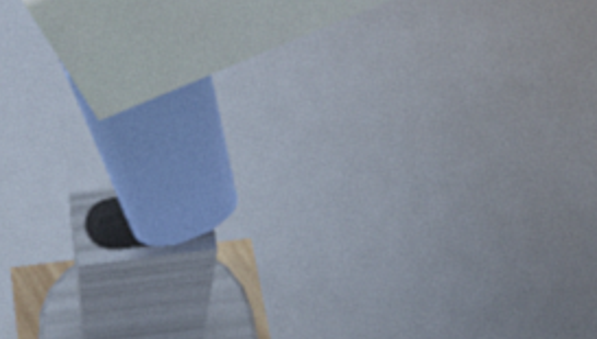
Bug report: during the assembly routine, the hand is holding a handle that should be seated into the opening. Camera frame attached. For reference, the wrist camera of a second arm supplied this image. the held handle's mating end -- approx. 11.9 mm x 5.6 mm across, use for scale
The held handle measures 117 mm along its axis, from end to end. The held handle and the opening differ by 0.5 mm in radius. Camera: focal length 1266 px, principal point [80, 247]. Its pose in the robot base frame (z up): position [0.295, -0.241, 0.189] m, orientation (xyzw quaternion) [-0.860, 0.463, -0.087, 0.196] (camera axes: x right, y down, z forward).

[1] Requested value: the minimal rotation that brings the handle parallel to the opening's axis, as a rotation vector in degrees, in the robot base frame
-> [6, 8, 0]

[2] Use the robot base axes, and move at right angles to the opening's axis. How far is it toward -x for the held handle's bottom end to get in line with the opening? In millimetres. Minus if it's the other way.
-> 2.0

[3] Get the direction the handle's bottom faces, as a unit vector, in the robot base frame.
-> [0.14, -0.11, -0.98]

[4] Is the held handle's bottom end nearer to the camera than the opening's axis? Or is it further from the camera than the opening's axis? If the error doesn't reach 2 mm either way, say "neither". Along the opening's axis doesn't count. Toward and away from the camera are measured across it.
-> neither

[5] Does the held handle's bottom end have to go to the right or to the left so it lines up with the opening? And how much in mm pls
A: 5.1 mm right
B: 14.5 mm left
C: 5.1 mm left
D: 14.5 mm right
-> C

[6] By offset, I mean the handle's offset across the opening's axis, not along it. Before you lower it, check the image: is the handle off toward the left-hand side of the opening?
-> No

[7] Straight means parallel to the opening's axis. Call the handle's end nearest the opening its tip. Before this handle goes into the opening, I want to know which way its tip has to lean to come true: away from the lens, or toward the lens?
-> Toward the lens

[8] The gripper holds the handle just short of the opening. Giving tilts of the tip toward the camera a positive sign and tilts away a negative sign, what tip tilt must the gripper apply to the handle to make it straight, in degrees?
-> +3.9°

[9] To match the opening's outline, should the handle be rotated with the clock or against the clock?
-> with

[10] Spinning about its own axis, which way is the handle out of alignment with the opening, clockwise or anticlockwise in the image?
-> It's out anticlockwise.

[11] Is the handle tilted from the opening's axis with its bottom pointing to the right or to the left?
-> Right

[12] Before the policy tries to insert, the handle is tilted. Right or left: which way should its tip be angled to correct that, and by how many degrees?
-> Left, 9.2 degrees
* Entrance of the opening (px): [142, 220]
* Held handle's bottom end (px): [188, 224]
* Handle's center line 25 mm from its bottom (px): [156, 123]
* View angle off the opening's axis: 25.9 deg
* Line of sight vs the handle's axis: 23.2 deg
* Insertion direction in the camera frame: [0.03, 0.42, 0.91]
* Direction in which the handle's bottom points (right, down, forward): [0.20, 0.36, 0.91]
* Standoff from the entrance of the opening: 0.8 mm
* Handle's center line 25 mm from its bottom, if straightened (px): [200, 108]
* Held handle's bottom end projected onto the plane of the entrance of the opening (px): [188, 227]
